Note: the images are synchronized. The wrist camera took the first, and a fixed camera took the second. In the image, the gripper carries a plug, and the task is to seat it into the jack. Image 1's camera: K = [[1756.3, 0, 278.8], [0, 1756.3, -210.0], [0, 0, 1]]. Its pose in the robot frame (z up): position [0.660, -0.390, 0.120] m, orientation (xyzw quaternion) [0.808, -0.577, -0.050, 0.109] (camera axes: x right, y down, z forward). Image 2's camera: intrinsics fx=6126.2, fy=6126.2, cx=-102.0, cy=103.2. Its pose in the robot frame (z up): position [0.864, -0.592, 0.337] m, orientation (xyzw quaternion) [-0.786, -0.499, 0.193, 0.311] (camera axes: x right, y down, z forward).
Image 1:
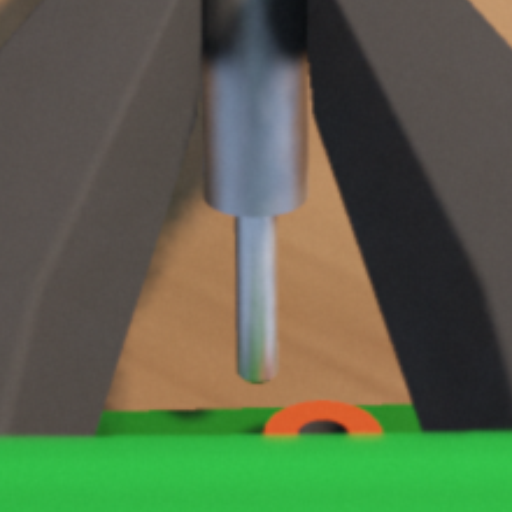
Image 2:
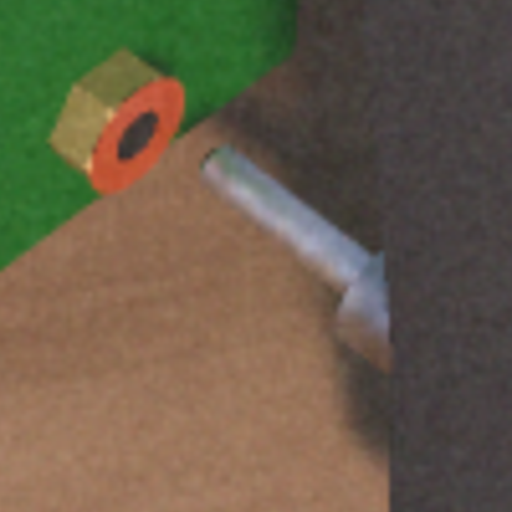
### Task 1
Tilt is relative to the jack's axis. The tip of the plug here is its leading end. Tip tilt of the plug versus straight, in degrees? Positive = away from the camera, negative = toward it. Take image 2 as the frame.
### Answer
-2.6°

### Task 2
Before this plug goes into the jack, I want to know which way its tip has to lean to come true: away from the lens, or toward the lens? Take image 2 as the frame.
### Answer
Away from the lens

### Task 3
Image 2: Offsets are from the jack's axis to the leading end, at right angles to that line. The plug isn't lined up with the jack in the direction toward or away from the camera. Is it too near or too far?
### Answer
Too far

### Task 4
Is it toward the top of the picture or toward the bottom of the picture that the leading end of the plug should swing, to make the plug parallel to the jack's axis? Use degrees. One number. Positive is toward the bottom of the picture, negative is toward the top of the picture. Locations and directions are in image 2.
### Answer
1.4
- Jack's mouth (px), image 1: [323, 434]
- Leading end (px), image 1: [257, 376]
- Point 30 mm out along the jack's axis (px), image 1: [325, 129]
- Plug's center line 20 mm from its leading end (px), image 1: [255, 174]
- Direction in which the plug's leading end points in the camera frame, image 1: [0.01, 0.98, 0.18]
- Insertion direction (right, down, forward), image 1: [0.00, 0.97, 0.23]
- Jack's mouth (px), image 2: [137, 136]
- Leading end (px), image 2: [210, 161]
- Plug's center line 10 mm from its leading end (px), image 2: [301, 232]
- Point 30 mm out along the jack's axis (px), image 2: [416, 340]
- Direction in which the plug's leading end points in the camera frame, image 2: [-0.70, -0.56, 0.44]
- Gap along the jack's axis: 2.9 mm
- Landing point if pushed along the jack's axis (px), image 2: [184, 143]
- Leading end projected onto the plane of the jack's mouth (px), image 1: [257, 403]

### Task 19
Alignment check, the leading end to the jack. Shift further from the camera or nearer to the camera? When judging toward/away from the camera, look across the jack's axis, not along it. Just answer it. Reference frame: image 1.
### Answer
Nearer

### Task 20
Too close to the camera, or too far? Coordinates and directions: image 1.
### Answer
Too far.

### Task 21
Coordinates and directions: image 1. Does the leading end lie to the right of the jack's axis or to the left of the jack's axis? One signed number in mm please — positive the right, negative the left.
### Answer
-6.1

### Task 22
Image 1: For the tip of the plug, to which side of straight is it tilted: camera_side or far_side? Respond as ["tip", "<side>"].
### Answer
["tip", "camera_side"]
